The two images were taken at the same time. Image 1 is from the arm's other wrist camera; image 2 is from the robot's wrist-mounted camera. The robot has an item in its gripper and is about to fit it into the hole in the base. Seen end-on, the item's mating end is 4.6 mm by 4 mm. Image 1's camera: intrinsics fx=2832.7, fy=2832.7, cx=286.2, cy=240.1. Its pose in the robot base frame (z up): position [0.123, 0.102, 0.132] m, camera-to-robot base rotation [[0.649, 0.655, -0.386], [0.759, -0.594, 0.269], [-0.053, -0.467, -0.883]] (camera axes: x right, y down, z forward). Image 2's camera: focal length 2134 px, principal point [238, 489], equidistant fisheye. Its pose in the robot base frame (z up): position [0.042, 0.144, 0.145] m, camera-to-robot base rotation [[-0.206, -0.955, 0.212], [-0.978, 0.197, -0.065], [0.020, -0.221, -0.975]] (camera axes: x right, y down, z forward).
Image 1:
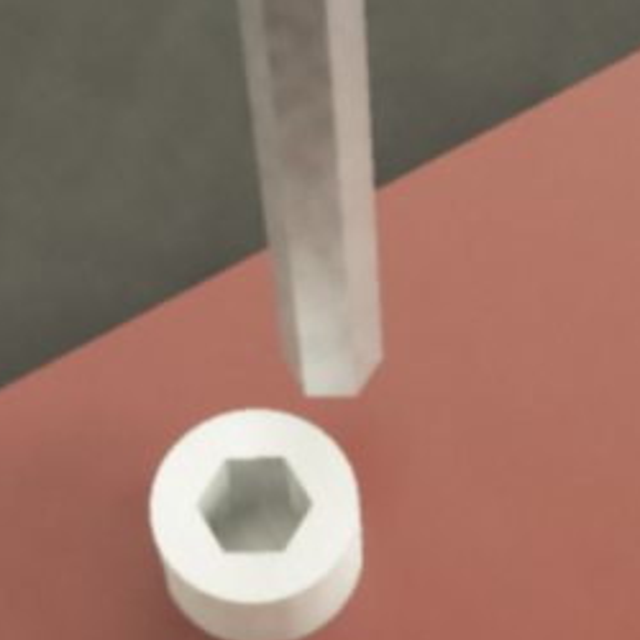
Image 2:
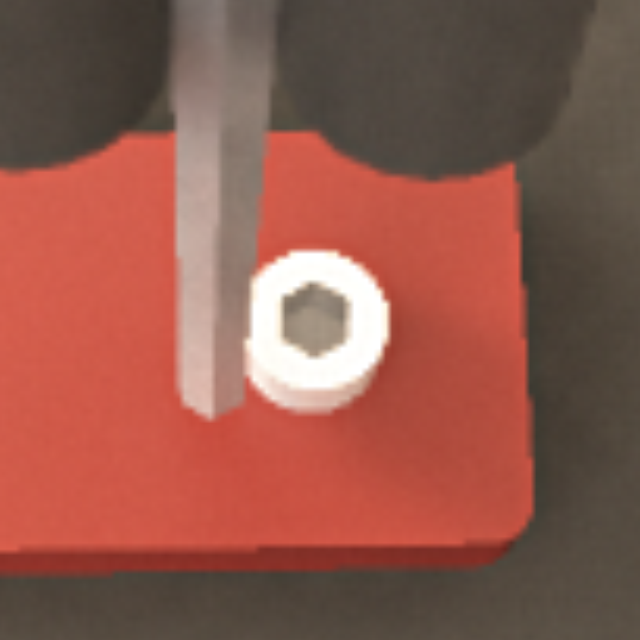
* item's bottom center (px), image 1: [332, 358]
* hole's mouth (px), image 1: [254, 504]
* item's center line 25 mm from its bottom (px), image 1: [307, 78]
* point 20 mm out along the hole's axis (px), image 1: [221, 306]
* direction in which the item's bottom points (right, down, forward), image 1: [0.05, 0.47, 0.88]
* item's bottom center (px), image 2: [212, 386]
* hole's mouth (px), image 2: [315, 319]
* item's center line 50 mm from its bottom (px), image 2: [222, 61]
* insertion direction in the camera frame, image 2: [-0.02, 0.22, 0.98]
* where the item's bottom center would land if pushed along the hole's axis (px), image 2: [212, 386]
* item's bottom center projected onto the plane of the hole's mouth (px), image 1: [332, 360]

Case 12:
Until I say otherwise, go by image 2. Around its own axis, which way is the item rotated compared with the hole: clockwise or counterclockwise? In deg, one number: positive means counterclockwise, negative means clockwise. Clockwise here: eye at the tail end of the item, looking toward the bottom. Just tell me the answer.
-2

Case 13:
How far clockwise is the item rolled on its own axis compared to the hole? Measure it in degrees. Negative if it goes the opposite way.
2

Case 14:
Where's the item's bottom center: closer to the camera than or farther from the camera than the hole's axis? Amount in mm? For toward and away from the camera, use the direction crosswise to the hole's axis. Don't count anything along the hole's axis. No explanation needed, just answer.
closer, 5.2 mm

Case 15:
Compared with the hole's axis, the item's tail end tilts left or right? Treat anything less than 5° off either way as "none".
none
